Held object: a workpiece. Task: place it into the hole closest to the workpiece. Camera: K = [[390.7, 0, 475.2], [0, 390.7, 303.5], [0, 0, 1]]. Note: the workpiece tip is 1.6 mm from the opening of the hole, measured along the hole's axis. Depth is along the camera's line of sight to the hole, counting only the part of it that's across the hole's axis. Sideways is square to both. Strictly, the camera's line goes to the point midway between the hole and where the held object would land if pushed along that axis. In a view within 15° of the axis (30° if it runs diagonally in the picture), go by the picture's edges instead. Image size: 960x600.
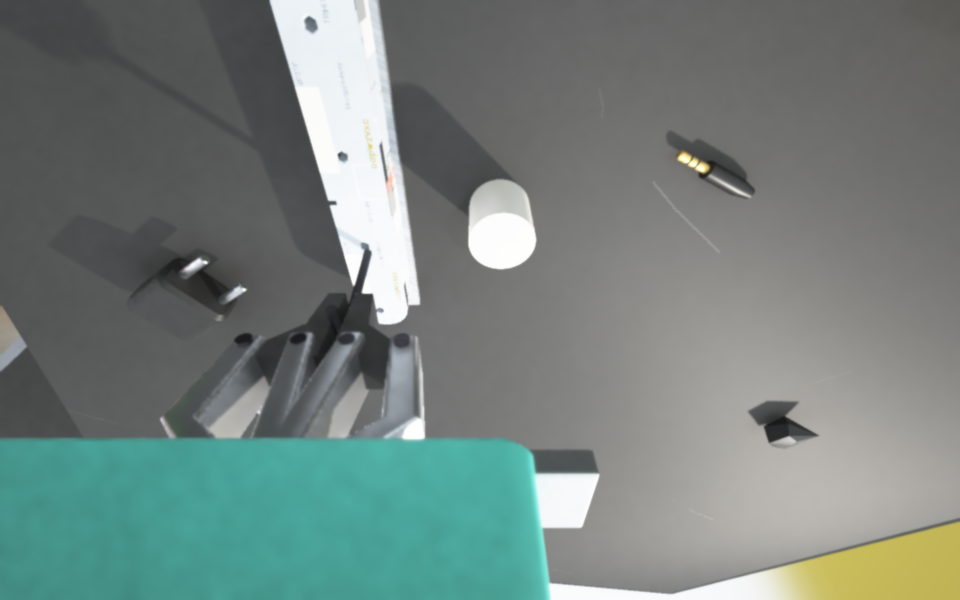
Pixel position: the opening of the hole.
[364, 246]
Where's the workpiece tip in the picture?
[368, 251]
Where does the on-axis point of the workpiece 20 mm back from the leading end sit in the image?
[358, 287]
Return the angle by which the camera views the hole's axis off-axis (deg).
39°
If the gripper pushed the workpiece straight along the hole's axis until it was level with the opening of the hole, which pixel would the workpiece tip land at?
[369, 249]
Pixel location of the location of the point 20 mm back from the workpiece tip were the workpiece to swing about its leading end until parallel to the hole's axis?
[357, 285]
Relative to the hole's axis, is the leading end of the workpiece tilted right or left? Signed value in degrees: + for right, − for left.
-2
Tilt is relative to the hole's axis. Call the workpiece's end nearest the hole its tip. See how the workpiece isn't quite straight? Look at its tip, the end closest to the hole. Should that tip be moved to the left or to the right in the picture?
Right
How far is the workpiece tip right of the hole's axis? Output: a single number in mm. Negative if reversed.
2
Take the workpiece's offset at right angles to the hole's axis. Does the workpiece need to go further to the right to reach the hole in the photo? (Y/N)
N
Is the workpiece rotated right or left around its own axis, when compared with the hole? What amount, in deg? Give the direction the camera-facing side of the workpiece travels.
Can't tell exactly from this view: probably between 16° left and 19° right. A closer look or another angle would help.
